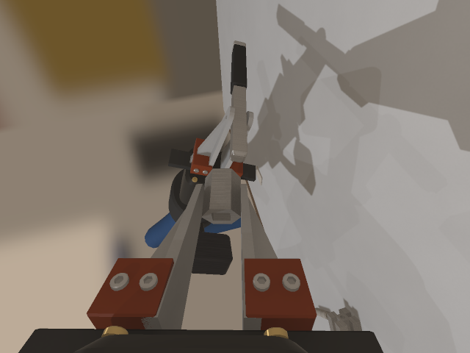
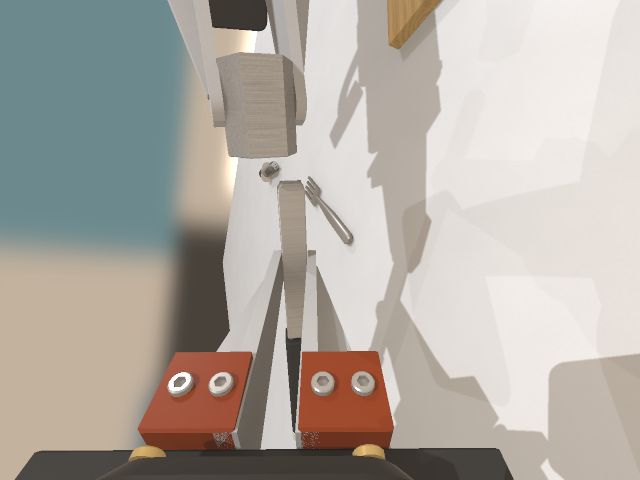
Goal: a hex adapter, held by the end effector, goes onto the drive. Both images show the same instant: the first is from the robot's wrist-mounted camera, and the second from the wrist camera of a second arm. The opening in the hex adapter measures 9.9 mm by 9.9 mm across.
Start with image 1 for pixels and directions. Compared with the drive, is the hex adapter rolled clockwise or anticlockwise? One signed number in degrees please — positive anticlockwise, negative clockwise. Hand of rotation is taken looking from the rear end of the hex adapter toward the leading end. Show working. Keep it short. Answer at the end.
Across its leading end, its midline runs from [206, 177] to [239, 177]
Matched to the drive, that would run from [206, 175] to [239, 179]
So it's rolled about 13° anticlockwise
=> 13

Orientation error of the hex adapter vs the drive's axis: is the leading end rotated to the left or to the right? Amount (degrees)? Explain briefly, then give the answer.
Leading end at [223, 177]
20 mm back along its center line: [221, 207]
If it were straight, that would be at [221, 208]
The difference has a component of 0.2 px to the right
At about 1.82 px/mm, that's 0.2 / 1.82 = 0.1 mm
Its rear end leans asin(0.1 / 20) = 0° that way
=> 0°

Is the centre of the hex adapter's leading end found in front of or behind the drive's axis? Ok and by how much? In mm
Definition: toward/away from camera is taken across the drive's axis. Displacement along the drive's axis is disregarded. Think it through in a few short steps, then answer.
Image 1: leading end at [223, 177], drive at [238, 158]
Image 2: leading end at [264, 154], drive at [290, 182]
Let g be the gap along the axis, d the offset away from image 1's camera, and s the offset to the right in image 1
s ≈ -8.9 mm
In image 1 it looks 11.3 mm out along the axis: 0.79 g + 0.61 d + 0.03 s = 11.3
In image 2 it looks 8.7 mm out along the axis: 0.98 g - 0.21 d + 0.04 s = 8.7
Solving: g = 10.4 mm, d = 5.5 mm
=> 5.5 mm behind
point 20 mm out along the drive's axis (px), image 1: [238, 187]
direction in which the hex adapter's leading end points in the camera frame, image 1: [0.01, -0.82, 0.57]
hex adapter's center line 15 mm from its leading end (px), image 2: [259, 101]
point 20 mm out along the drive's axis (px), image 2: [287, 120]
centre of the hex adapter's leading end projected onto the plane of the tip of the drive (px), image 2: [266, 187]
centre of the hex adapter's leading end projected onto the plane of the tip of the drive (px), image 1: [223, 163]
